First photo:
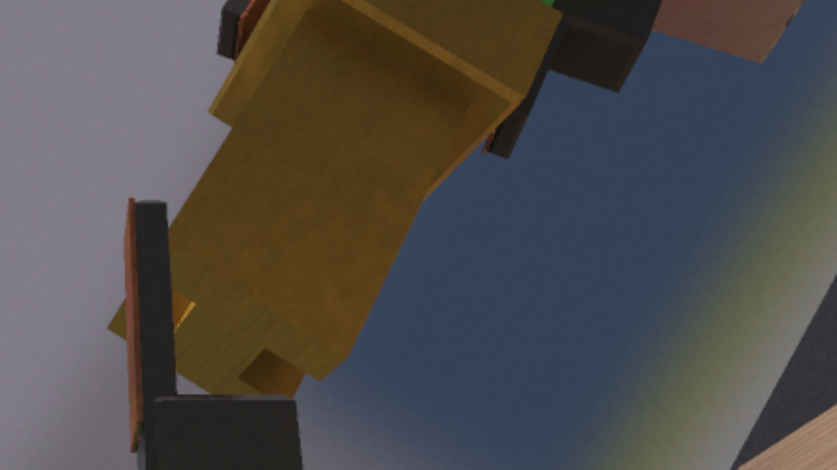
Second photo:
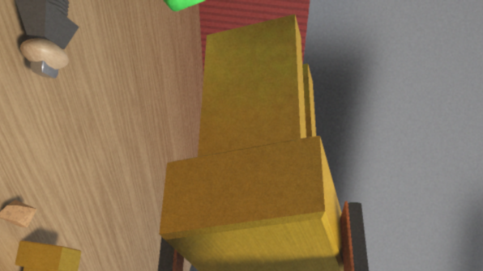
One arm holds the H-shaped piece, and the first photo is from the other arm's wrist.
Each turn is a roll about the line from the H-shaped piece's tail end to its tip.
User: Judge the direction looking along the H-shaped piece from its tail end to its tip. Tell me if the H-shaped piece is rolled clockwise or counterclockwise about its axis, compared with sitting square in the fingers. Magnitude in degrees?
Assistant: counterclockwise, 16 degrees
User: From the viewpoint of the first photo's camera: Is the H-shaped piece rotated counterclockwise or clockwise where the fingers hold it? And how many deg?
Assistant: clockwise, 16 degrees
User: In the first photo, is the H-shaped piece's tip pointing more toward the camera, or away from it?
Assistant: toward
